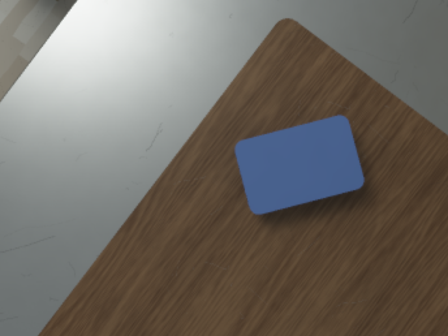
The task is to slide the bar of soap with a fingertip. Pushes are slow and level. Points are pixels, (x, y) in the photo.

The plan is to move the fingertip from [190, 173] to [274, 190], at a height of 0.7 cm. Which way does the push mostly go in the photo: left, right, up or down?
right

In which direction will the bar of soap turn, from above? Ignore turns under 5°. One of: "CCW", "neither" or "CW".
CCW
